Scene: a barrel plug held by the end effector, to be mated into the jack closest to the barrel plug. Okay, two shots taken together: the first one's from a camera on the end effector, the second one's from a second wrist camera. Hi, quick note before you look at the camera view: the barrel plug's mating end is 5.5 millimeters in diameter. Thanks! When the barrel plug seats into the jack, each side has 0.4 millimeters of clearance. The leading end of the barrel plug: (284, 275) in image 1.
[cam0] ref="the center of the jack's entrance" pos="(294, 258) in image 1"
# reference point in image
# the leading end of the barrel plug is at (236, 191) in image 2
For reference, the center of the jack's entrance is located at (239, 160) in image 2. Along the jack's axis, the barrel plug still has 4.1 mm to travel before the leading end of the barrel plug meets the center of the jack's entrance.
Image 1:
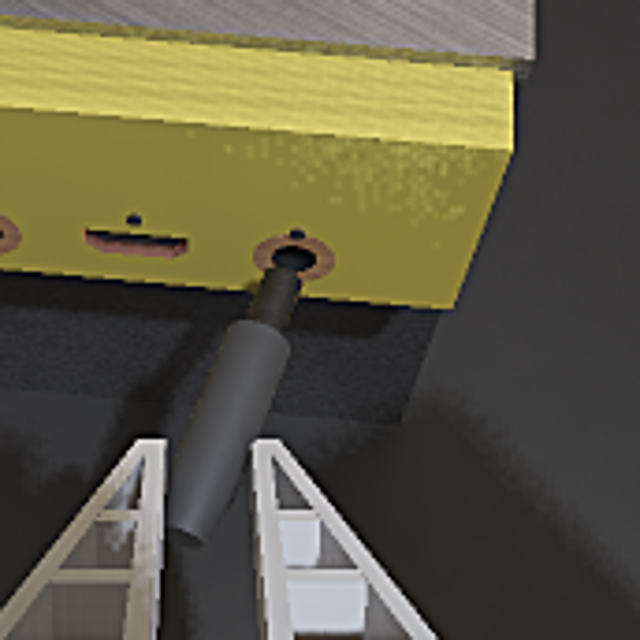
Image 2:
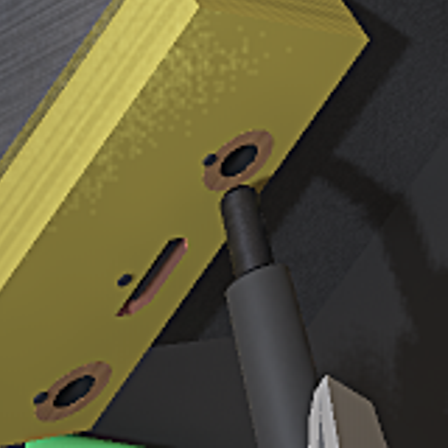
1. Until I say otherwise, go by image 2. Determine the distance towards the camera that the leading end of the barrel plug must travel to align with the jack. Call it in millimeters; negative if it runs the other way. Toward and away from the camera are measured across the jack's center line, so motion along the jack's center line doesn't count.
-1
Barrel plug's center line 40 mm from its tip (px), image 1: (182, 533)
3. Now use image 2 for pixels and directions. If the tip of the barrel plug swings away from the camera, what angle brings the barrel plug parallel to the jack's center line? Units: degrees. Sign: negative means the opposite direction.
8
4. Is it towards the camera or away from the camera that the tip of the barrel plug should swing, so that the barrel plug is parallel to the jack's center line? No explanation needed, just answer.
Away
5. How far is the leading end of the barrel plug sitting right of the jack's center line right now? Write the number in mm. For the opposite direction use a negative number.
-2
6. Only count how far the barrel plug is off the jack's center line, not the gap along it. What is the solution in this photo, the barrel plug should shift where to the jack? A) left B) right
B
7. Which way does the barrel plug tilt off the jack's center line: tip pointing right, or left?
Right
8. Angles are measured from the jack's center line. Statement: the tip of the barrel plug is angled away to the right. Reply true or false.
true
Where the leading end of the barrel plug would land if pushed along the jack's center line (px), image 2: (224, 165)
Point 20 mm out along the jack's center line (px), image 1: (283, 386)
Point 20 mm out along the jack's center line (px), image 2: (303, 297)
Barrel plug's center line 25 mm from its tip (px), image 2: (289, 415)
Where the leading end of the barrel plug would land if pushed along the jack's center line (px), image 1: (287, 249)
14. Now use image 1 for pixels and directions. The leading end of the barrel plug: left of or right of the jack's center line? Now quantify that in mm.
Left, 1 mm
